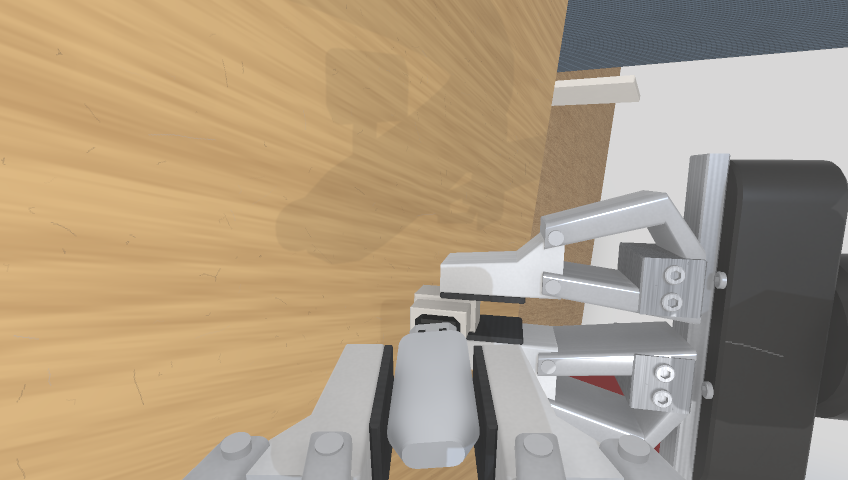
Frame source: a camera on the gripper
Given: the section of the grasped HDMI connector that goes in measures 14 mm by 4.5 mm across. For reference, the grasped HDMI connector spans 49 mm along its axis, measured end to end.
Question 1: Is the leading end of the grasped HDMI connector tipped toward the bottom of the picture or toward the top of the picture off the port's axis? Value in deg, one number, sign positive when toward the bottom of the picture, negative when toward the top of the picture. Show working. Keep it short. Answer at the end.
Leading end at [433, 329]
30 mm back along its center line: [433, 393]
If it were straight, that would be at [403, 373]
The difference has a component of 19.6 px toward the bottom of the picture
At about 4.0 px/mm, that's 19.6 / 4.0 = 4.9 mm
Its back end leans asin(4.9 / 30) = 9° that way, so its leading end points toward the top of the picture
Final answer: -9
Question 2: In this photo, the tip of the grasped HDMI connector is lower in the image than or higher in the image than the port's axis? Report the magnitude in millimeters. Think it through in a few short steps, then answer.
Leading end at [433, 329], port at [437, 323]
Gap along the axis ≈ 6.1 mm
Pushed straight in, it lands at [437, 323]
Its miss has a component of 0.1 px toward the bottom of the picture
Scale that way ≈ 3.06 px/mm
Offset = 0.1 / 3.06 = 0.0 mm
Final answer: 0.0 mm
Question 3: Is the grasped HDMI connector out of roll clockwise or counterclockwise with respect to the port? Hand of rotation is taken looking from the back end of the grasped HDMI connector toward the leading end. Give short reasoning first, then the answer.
Across its leading end, its midline runs from [409, 331] to [456, 327]
Matched to the port, that would run from [409, 329] to [456, 329]
So it's rolled about 5° counterclockwise
Final answer: Counterclockwise
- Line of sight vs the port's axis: 23 degrees
